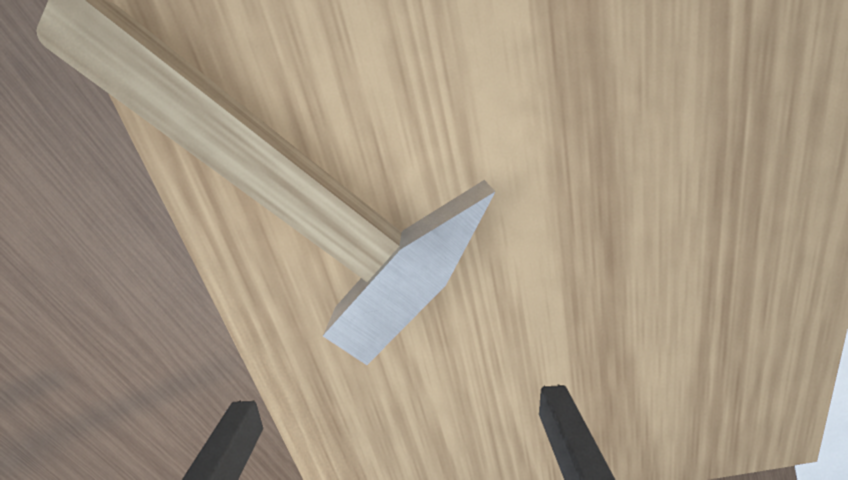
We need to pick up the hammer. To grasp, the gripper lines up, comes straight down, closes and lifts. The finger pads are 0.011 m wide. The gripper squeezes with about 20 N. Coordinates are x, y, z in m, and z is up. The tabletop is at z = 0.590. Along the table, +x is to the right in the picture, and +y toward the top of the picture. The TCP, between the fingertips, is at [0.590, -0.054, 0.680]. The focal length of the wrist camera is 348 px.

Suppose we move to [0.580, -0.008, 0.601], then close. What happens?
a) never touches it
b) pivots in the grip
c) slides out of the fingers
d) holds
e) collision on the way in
e

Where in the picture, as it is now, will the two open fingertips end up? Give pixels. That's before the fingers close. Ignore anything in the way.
[298, 189] and [469, 179]

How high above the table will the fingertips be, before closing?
0.011 m

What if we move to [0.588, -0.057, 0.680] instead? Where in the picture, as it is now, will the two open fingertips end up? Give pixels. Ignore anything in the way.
[257, 419] and [528, 406]

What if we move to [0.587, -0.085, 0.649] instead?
[302, 409] and [497, 399]

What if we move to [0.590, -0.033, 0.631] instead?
[307, 268] and [503, 258]

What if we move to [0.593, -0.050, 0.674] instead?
[280, 385] and [544, 372]

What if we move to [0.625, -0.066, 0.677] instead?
[393, 434] and [649, 421]

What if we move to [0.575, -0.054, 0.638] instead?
[270, 324] and [465, 313]

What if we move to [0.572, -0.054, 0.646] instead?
[253, 337] and [460, 326]

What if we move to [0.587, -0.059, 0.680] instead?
[255, 425] and [524, 412]
